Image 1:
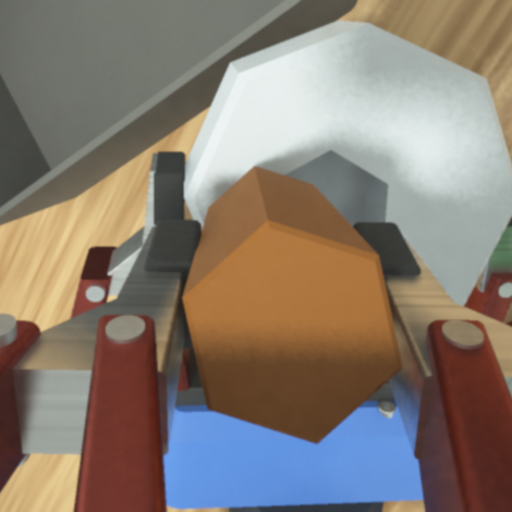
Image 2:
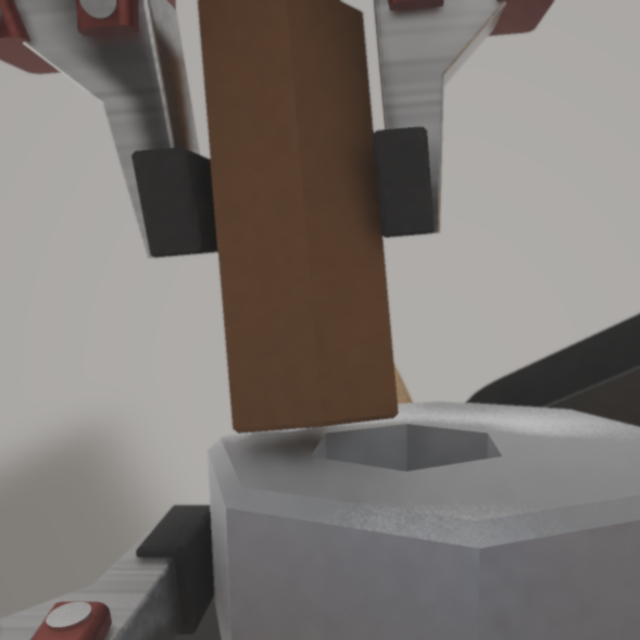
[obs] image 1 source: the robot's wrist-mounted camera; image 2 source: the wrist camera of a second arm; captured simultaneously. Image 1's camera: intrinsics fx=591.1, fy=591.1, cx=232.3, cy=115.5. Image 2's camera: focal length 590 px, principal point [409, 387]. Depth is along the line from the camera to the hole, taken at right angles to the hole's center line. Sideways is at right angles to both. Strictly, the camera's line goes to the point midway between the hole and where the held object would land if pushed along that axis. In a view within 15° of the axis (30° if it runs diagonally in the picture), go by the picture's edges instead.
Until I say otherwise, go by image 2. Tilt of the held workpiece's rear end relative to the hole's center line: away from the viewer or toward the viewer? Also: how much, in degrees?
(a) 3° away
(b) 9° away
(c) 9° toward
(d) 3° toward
b
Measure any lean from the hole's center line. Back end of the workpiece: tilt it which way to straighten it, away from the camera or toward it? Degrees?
Toward the camera, 9°
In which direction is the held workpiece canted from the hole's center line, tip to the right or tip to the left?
right
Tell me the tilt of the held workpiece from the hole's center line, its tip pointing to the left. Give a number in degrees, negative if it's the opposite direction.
-4
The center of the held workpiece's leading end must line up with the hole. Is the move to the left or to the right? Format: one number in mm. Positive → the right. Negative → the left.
13.9
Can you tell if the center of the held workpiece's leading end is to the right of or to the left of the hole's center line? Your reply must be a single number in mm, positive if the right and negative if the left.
-13.9
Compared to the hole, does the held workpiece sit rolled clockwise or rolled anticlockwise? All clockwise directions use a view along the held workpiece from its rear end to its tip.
anticlockwise
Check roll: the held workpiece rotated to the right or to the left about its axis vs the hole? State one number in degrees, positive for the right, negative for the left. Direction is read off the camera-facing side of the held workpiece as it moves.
14
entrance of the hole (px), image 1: [327, 217]
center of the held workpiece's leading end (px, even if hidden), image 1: [267, 225]
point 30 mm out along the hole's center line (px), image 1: [367, 277]
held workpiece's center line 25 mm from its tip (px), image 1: [274, 255]
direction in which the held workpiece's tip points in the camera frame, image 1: [0.01, -0.02, 1.00]
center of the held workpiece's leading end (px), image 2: [315, 424]
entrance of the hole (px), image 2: [406, 443]
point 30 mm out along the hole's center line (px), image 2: [406, 243]
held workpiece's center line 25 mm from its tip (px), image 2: [301, 261]
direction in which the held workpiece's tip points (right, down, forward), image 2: [0.09, 1.00, -0.02]
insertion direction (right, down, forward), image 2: [0.00, 0.99, 0.13]
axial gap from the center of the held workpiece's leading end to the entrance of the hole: 3.1 mm
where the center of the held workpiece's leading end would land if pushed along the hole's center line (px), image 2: [315, 444]
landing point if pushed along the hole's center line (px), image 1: [265, 220]
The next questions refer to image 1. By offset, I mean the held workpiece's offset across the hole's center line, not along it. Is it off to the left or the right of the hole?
left
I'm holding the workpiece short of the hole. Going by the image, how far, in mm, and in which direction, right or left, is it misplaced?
12.5 mm, left
